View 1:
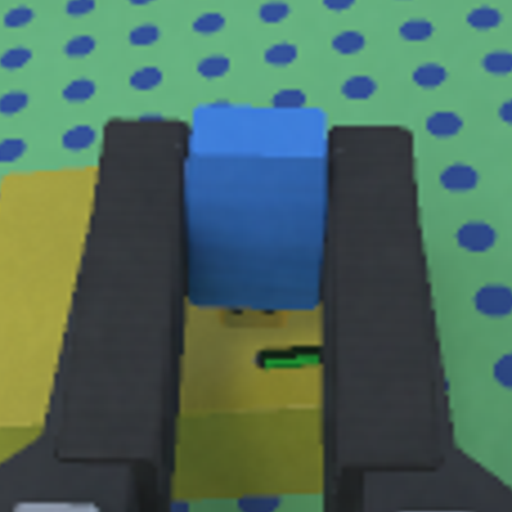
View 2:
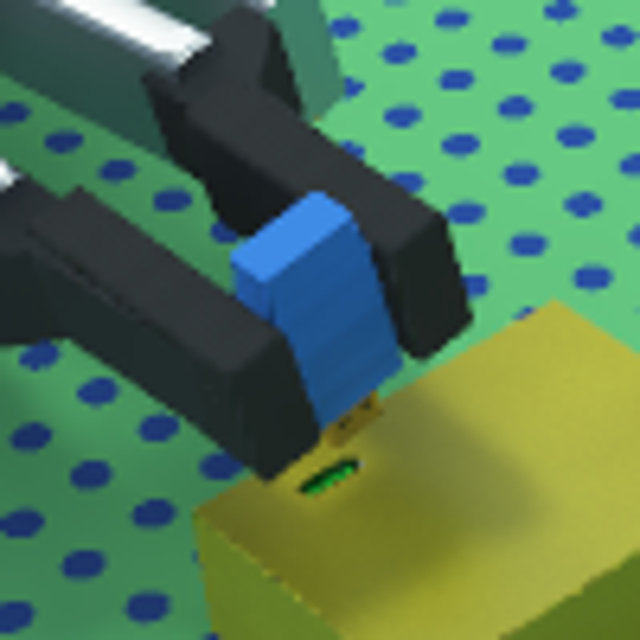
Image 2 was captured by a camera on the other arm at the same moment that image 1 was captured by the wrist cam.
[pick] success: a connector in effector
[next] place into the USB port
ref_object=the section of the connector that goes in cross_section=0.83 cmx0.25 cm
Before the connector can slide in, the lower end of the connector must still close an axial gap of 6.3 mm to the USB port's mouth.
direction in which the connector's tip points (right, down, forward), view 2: [0.20, 0.63, 0.75]
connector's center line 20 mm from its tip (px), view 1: [256, 208]
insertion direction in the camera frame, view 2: [0.06, 0.72, 0.69]
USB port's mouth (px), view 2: [329, 476]
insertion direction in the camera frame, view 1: [0.13, 0.68, 0.72]
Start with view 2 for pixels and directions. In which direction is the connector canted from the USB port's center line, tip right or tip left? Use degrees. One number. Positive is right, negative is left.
8
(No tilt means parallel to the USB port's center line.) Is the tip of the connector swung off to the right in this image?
Yes.
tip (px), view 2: [354, 427]
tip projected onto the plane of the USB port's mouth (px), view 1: [261, 350]
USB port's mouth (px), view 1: [290, 357]
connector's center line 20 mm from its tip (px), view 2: [315, 309]
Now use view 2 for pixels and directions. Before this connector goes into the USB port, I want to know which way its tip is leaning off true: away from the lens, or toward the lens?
Away from the lens
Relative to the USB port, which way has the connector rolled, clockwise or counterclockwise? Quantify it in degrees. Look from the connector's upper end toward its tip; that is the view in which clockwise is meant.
0 degrees
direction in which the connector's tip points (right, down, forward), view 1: [-0.04, 0.68, 0.73]
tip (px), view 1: [253, 320]
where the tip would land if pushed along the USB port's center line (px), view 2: [359, 467]
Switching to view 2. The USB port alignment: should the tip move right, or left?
left
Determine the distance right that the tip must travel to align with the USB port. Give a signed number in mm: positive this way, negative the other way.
-3.7
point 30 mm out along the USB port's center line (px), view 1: [251, 191]
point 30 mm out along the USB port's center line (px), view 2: [304, 277]
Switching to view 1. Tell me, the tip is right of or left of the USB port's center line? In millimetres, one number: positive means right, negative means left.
-3.2
